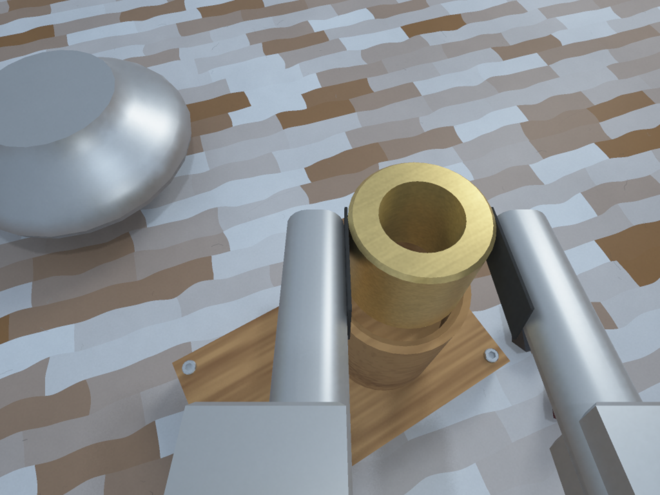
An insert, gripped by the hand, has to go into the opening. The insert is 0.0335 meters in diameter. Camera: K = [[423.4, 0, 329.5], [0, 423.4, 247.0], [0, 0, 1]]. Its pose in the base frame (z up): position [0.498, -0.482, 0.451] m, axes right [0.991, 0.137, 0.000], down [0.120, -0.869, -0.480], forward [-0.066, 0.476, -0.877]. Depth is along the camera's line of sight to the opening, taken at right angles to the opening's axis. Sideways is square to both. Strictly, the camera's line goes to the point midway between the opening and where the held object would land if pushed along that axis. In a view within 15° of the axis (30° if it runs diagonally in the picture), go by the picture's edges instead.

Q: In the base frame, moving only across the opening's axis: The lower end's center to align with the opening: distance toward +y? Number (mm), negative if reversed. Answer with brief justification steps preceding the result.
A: Move to the right ≈ 0.0 mm, along [0.97, -0.25, 0.00]
Move away from the viewer ≈ -0.1 mm, along [0.25, 0.97, 0.00]
y: 0.0 × -0.25 + -0.1 × 0.97 = -0.1 mm
=> -0.1

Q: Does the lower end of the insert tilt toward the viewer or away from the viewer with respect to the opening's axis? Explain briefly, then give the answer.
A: Lower end at (403, 271)
20 mm back along its center line: (416, 233)
If it were straight, that would be at (416, 236)
The difference has a component of 2.5 px away from the viewer
At about 3.52 px/mm, that's 2.5 / 3.52 = 0.7 mm
Its upper end leans asin(0.7 / 20) = 2° that way, so its lower end points toward the viewer
=> toward

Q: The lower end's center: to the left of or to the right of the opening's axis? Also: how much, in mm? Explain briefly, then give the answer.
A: Lower end at (403, 271), opening at (399, 283)
Gap along the axis ≈ 8.0 mm
Pushed straight in, it lands at (399, 283)
Its miss has a component of 0.1 px to the left
Scale that way ≈ 3.41 px/mm
Offset = 0.1 / 3.41 = 0.0 mm
=> 0.0 mm

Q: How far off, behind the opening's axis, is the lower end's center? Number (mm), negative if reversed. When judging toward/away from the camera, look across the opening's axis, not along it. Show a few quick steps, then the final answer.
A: Lower end at (403, 271), opening at (399, 283)
Gap along the axis ≈ 8.0 mm
Pushed straight in, it lands at (399, 283)
Its miss has a component of 0.3 px away from the viewer
Scale that way ≈ 3.03 px/mm
Offset = 0.3 / 3.03 = 0.1 mm
=> 0.1

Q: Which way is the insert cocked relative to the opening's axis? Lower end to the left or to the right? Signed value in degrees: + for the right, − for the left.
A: 1

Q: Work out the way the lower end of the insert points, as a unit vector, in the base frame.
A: [0.00, -0.04, -1.00]

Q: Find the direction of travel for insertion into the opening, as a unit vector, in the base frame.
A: [0.00, 0.00, -1.00]

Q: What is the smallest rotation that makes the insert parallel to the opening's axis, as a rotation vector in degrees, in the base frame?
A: [2, 0, 0]

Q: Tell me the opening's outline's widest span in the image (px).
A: 115 px

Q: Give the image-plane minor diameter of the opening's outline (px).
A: 102 px

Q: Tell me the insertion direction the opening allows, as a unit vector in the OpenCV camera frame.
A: [0.00, 0.48, 0.88]

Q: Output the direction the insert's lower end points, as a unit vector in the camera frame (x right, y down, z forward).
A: [0.00, 0.51, 0.86]

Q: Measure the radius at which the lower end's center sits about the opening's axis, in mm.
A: 0.1 mm
